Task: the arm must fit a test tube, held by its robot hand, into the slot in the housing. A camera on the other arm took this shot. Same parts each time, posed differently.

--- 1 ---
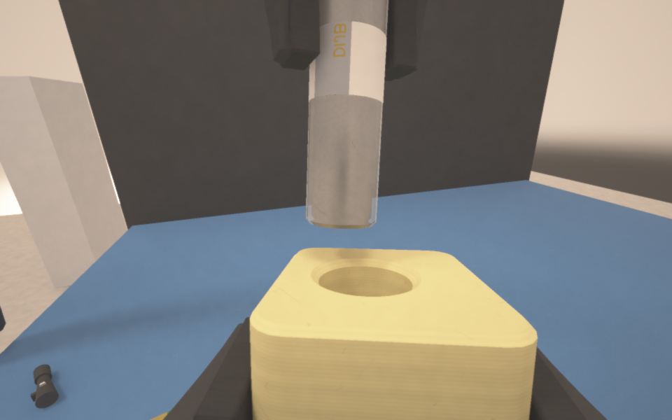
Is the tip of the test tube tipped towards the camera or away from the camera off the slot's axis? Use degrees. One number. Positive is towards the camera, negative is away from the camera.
1

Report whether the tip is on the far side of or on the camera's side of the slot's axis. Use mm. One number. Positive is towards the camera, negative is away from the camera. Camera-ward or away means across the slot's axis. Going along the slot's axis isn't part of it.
-12

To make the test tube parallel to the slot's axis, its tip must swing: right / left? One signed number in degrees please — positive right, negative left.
2

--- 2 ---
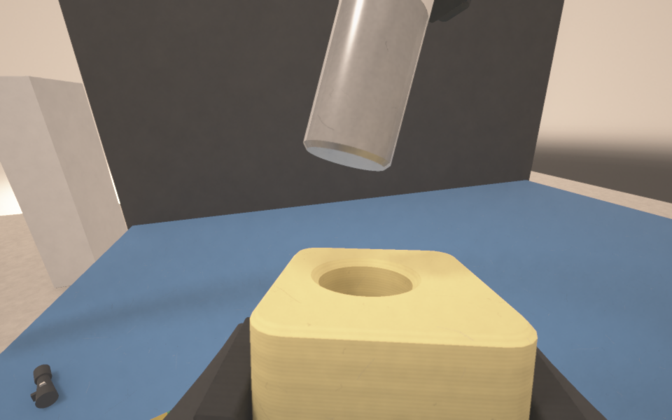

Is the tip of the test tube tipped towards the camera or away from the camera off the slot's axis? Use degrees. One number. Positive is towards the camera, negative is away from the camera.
7

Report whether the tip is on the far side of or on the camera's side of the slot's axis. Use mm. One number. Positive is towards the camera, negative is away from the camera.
2

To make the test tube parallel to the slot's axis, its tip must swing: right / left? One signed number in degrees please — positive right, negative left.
13

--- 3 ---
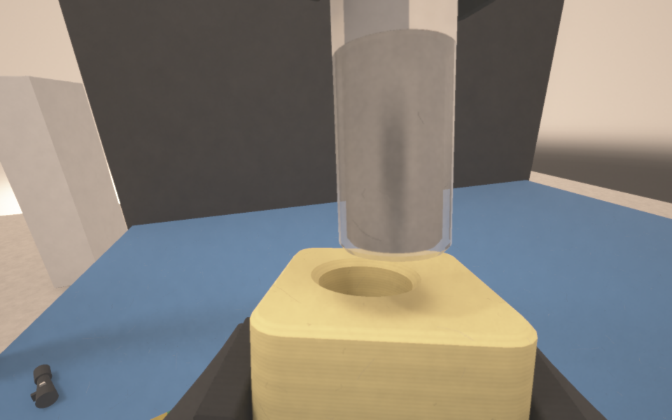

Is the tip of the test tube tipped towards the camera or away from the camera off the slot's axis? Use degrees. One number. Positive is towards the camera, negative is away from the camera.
-1

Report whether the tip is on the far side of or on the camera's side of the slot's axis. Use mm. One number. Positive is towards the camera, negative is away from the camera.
13

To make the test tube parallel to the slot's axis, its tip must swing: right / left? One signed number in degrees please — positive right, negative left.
-2

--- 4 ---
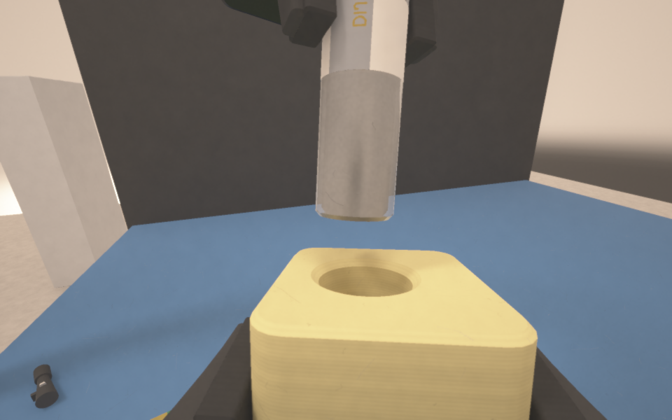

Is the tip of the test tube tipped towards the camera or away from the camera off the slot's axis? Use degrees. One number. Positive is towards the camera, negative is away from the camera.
1

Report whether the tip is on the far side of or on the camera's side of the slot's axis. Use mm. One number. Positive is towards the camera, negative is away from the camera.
-5

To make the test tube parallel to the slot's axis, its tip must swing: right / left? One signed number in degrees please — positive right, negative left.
2

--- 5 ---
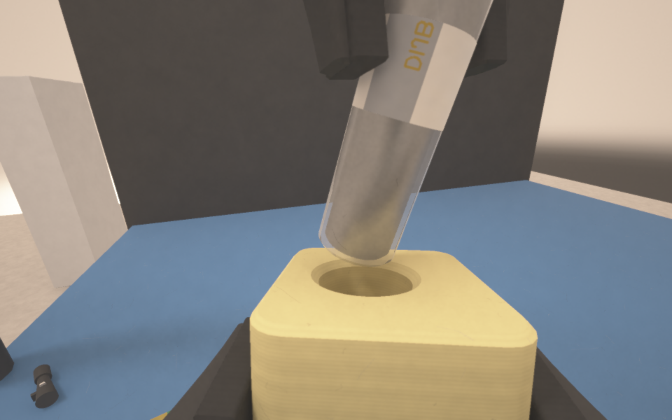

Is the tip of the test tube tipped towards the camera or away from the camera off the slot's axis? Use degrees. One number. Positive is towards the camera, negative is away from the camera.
-14

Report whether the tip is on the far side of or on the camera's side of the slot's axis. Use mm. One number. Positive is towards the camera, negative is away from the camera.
-4

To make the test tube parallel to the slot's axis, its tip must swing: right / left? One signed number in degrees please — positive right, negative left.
15

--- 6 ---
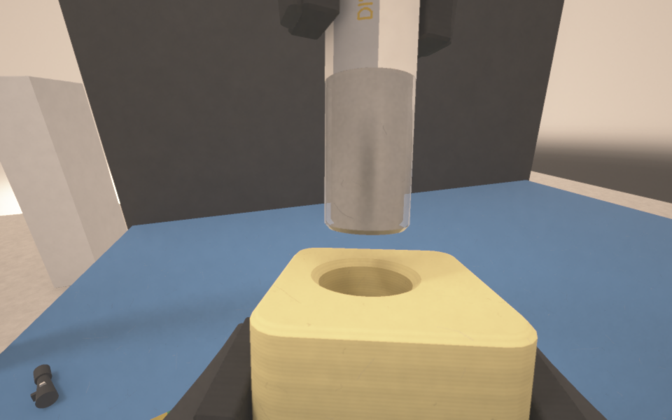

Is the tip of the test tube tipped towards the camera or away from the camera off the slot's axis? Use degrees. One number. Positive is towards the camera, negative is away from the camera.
0

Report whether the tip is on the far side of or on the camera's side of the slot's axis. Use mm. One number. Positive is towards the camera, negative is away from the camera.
0

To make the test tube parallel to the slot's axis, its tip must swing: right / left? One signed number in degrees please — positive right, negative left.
0

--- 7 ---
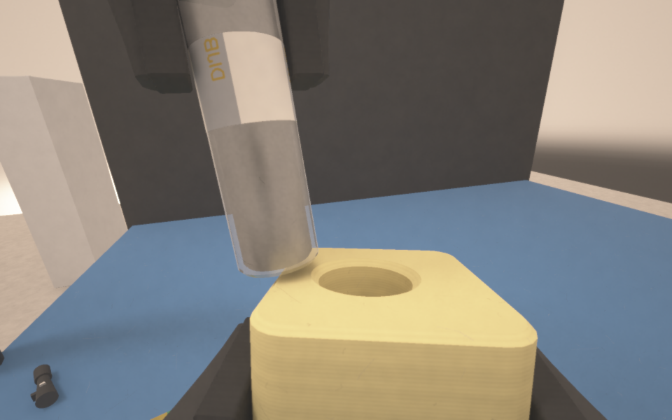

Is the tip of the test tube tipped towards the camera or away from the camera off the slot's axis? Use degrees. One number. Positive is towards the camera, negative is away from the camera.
-3

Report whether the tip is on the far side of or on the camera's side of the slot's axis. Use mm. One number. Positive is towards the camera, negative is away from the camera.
-3

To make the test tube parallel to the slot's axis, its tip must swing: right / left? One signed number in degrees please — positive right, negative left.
-9
